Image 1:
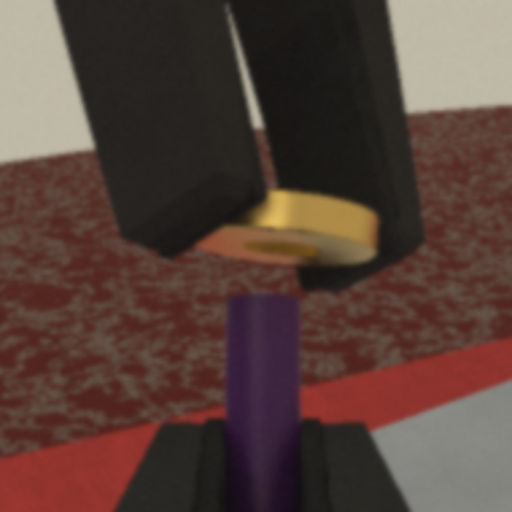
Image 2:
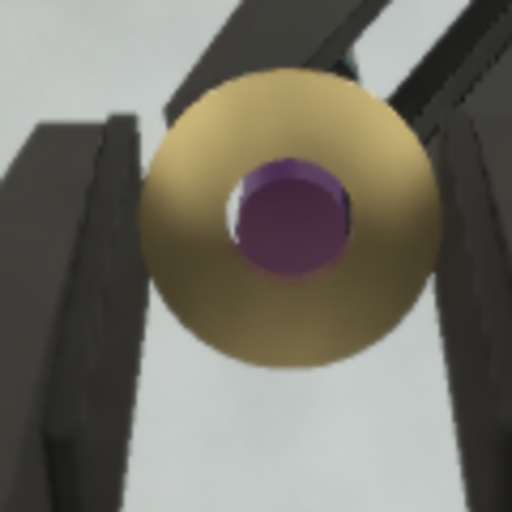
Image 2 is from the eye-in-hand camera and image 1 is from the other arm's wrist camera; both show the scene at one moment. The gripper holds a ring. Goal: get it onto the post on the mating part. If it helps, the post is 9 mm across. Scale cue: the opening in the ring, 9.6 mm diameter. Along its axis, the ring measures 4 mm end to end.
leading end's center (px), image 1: [282, 248]
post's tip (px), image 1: [263, 301]
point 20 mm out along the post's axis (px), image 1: [263, 146]
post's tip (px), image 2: [290, 231]
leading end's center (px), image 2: [290, 214]
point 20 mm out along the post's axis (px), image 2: [289, 314]
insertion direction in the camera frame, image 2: [0.00, -0.16, 0.99]
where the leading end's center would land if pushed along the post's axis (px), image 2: [290, 193]
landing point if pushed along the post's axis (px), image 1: [282, 297]
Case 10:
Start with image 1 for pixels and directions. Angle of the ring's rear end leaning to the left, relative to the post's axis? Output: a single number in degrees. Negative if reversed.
-5
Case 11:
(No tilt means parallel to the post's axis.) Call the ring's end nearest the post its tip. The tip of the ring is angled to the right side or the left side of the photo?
It is angled to the left side.
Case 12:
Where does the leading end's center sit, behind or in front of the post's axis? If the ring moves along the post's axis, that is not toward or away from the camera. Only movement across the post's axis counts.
in front
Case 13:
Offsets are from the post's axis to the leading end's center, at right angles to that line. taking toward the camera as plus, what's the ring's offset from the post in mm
+2.2 mm
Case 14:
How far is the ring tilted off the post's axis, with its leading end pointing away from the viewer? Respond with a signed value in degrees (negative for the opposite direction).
5
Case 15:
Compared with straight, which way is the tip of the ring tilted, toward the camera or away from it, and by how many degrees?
Away from the camera, 5°
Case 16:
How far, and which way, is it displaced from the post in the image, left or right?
2.3 mm right
